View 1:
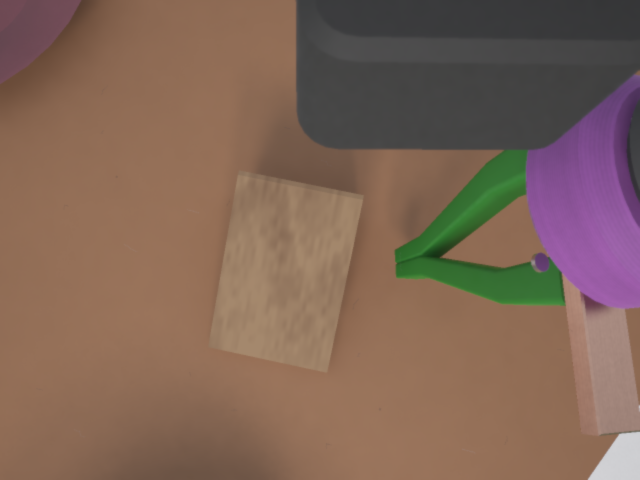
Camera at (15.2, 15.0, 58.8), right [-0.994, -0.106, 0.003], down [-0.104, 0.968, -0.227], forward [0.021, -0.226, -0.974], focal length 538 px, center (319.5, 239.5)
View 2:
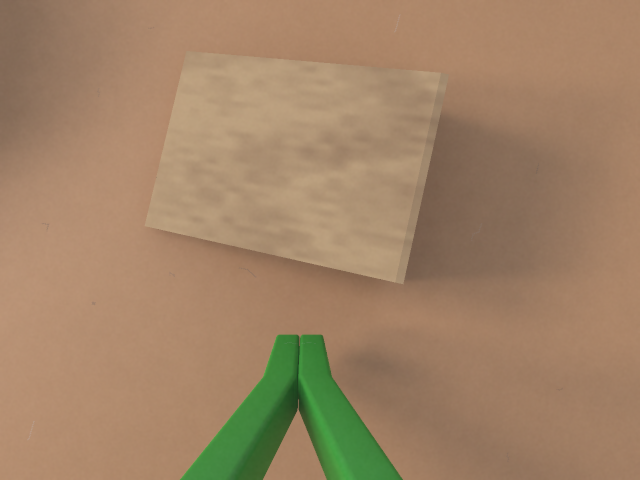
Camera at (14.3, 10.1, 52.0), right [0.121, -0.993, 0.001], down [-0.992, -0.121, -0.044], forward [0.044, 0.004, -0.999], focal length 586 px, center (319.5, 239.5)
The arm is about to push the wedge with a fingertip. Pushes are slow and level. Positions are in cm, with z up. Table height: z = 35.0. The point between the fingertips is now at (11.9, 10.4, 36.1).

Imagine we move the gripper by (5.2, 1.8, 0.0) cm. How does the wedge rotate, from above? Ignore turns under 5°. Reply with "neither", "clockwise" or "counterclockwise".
clockwise
